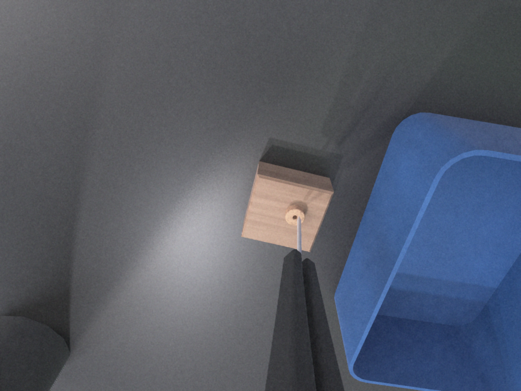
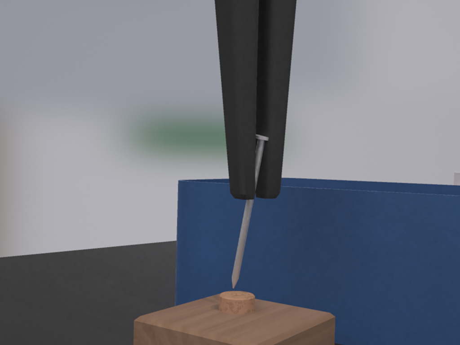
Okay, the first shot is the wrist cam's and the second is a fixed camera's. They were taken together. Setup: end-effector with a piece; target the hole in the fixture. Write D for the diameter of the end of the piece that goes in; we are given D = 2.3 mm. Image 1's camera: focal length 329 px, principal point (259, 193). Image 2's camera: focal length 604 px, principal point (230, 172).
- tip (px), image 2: (233, 288)
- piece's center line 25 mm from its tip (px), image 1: (299, 247)

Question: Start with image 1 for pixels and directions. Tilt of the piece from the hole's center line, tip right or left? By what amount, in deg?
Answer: right, 4°
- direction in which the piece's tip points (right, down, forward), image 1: [0.09, -0.63, 0.78]

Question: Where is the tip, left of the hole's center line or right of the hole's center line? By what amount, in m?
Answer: right, 0.002 m

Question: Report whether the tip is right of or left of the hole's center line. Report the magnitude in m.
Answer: right, 0.002 m
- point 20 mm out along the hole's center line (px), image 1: (297, 237)
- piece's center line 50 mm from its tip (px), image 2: (261, 142)
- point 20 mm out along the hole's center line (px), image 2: (238, 234)
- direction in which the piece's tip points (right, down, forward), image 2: [-0.18, 0.98, 0.13]

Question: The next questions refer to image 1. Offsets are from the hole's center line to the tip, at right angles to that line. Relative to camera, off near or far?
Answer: Near

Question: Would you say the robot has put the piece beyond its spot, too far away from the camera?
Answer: No
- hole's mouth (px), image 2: (237, 294)

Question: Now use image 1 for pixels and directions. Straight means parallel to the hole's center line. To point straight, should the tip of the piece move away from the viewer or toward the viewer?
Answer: away

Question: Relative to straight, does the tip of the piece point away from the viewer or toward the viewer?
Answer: toward
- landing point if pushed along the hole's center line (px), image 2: (233, 292)
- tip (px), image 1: (299, 216)
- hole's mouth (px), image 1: (295, 217)
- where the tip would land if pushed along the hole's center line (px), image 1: (298, 214)

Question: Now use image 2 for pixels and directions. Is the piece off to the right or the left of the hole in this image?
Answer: The left

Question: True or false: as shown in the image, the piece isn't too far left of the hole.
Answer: False
